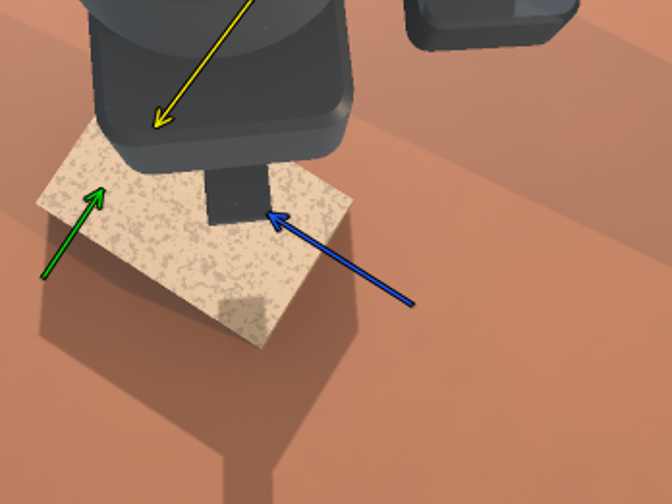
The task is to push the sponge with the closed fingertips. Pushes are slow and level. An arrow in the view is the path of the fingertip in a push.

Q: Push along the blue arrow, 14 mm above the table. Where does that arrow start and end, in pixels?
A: From (411, 304) to (269, 214)

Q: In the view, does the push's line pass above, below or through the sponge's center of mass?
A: Above it

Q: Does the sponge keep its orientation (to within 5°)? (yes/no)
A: no
